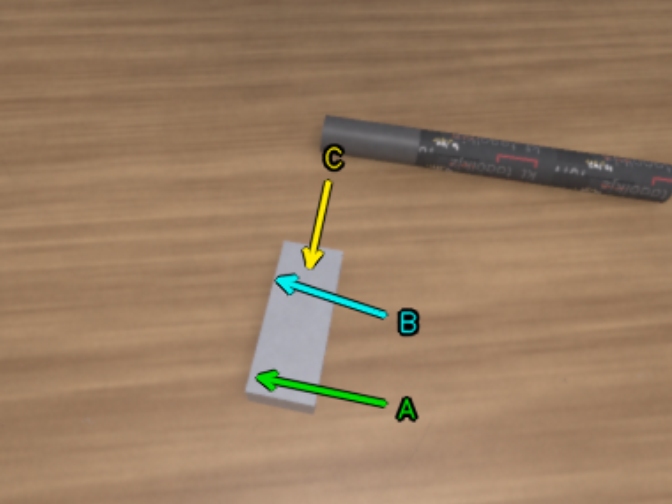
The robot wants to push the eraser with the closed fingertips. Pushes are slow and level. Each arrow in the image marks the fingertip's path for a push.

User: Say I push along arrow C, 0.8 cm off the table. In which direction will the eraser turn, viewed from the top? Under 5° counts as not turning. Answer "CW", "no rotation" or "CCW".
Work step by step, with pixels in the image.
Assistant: The push goes from (328, 182) to (309, 265).
In the image, it goes mostly down.
The center of mass is at (298, 322).
The push's line passes through the center of mass.
Pushing down, through the center of mass, slides it with almost no turn.
Answer: no rotation
